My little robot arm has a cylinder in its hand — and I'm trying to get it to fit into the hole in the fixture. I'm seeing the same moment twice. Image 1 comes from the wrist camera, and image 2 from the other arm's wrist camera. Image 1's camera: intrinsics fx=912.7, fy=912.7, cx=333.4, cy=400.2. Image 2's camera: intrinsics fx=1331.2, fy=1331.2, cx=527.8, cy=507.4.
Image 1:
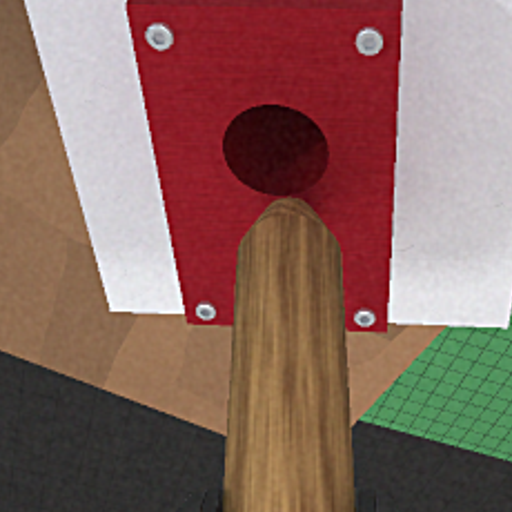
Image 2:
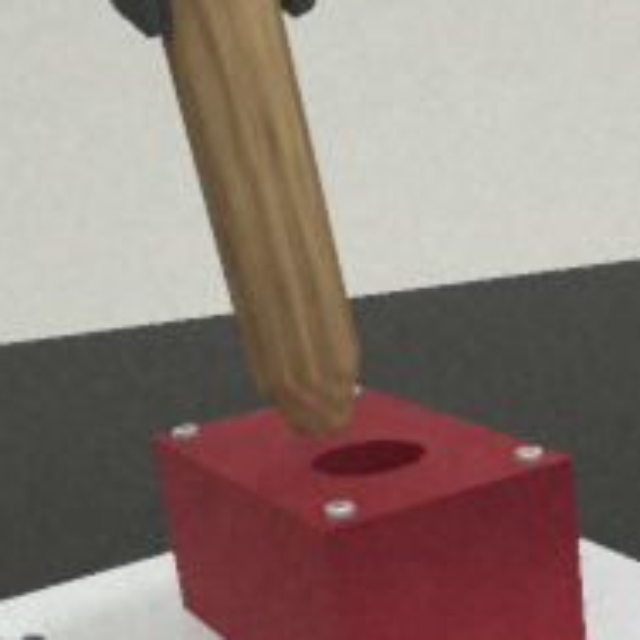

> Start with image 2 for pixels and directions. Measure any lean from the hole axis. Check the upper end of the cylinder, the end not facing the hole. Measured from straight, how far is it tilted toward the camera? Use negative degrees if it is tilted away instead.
3°
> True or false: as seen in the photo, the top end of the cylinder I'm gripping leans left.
True
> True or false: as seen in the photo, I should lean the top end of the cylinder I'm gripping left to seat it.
False
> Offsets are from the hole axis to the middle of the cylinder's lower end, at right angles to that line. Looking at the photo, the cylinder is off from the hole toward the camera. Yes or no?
No
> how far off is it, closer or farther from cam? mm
farther, 11 mm
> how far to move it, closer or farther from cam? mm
closer, 11 mm
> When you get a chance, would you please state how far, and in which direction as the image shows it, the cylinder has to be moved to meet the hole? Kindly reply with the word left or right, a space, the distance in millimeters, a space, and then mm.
right 8 mm
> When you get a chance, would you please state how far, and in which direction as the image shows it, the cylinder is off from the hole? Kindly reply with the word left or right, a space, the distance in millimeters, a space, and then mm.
left 8 mm
